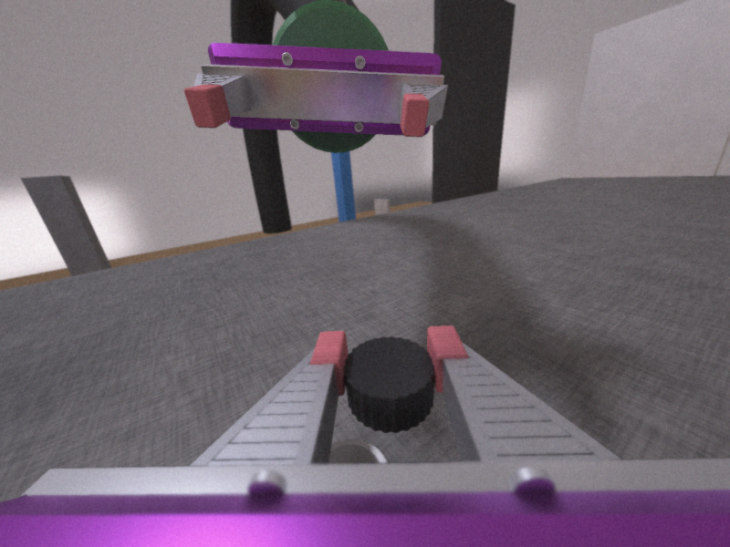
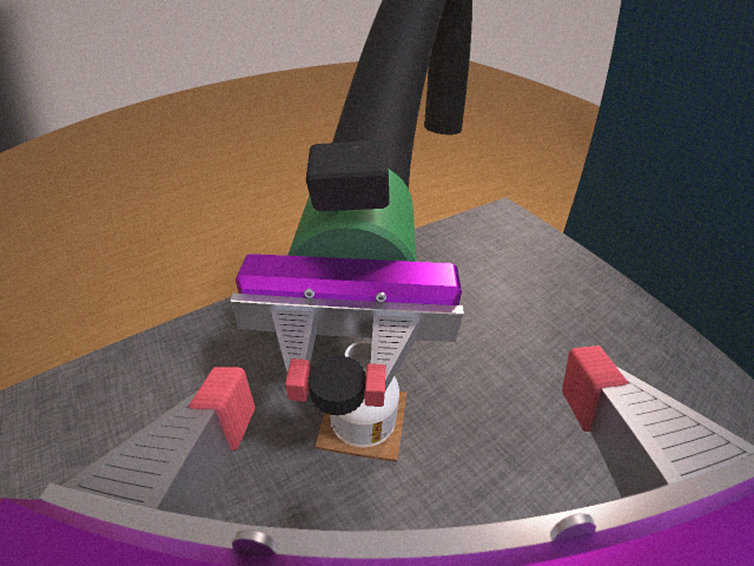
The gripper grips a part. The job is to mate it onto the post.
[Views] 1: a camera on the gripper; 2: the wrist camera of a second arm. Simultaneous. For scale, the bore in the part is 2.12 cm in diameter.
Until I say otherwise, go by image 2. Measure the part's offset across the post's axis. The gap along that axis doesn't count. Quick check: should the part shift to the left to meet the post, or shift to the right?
It should shift to the right.
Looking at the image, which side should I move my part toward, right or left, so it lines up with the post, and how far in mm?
Right, 12.6 mm
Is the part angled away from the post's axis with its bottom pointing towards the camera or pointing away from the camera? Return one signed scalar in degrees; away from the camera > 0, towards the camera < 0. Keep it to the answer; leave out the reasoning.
0
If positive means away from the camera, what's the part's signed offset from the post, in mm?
-21.5 mm
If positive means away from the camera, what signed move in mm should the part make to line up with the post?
+21.5 mm
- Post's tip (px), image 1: (347, 478)
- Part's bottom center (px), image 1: (390, 394)
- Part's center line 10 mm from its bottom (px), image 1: (388, 367)
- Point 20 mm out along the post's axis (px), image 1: (336, 412)
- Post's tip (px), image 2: (364, 355)
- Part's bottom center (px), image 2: (338, 392)
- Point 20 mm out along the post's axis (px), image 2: (364, 327)
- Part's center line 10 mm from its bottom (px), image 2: (337, 379)
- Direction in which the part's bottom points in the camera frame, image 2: [-0.03, 0.76, 0.65]
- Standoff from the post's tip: 0.6 mm
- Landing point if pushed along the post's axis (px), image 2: (338, 392)
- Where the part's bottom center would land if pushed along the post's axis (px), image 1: (390, 395)
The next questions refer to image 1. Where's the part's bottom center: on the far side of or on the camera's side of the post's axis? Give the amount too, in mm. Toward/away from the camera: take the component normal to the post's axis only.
21.4 mm to the far side
